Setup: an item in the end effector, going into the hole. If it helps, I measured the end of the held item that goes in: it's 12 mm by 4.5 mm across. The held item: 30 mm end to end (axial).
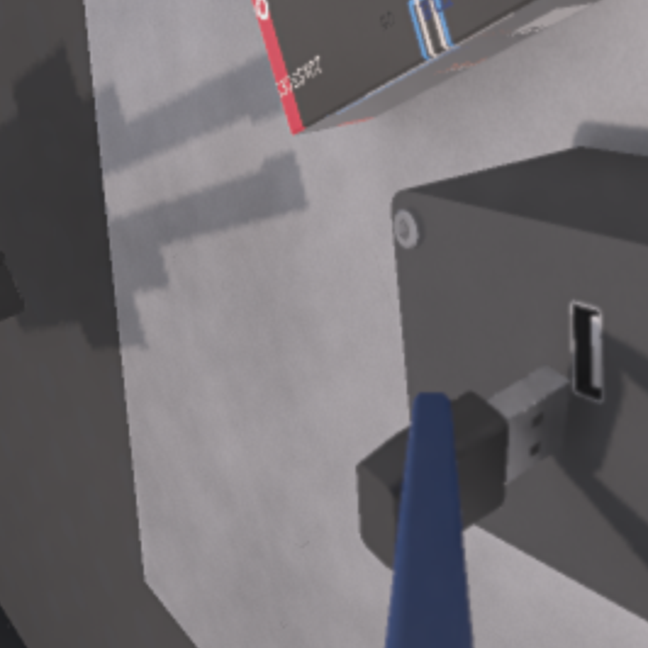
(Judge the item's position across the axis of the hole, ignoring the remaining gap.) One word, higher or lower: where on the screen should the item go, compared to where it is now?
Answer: higher
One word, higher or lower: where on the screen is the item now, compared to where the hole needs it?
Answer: lower
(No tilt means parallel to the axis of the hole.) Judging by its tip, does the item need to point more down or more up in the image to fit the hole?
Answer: down
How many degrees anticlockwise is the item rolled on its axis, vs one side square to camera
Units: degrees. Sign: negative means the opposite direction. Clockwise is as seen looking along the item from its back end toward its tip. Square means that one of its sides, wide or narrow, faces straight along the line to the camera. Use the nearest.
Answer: 35
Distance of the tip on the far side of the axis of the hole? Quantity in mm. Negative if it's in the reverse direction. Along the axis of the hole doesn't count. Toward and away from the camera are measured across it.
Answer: 5.4
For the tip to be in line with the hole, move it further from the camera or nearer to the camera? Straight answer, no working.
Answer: nearer
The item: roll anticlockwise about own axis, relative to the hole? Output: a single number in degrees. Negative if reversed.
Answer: -19
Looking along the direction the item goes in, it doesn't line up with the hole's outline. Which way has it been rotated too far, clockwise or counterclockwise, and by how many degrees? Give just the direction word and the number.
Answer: clockwise 19
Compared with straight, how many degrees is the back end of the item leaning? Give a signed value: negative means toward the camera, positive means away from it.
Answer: +4°
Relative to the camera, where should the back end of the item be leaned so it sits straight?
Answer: Toward the camera
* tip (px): (555, 405)
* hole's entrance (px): (586, 352)
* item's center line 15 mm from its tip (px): (469, 459)
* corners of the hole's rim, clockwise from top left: (572, 302), (599, 310), (601, 401), (575, 391)
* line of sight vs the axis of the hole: 50°
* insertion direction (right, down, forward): [0.80, -0.28, 0.54]
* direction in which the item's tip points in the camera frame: [0.77, -0.43, 0.48]
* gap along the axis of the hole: 3.7 mm
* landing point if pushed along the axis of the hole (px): (576, 397)
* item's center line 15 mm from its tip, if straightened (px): (466, 441)
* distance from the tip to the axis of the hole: 7.3 mm
